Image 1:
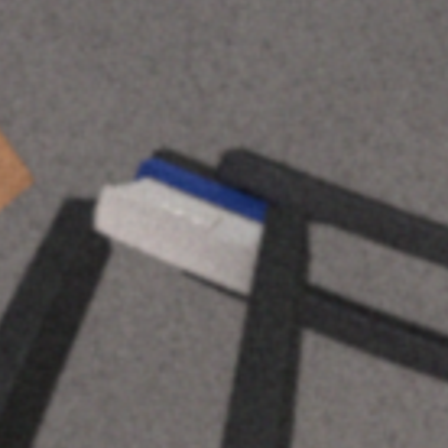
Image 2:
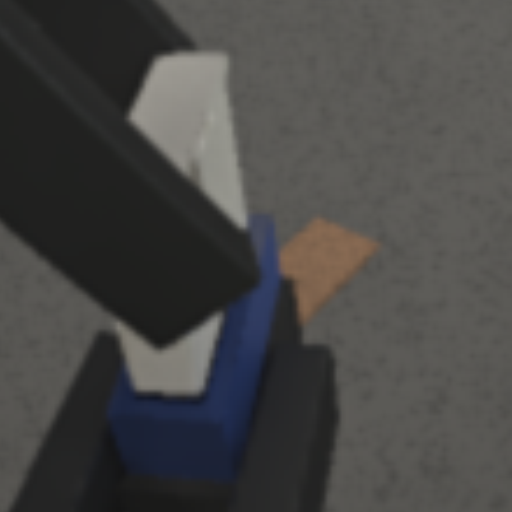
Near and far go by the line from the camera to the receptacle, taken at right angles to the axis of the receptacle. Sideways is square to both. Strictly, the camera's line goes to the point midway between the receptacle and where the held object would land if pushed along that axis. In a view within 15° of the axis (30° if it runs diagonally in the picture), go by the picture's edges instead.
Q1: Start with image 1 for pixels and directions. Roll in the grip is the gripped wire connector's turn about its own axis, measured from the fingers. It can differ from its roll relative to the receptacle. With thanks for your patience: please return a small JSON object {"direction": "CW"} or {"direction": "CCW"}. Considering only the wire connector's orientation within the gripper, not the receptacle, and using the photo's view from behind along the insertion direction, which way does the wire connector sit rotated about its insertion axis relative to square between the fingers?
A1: {"direction": "CW"}
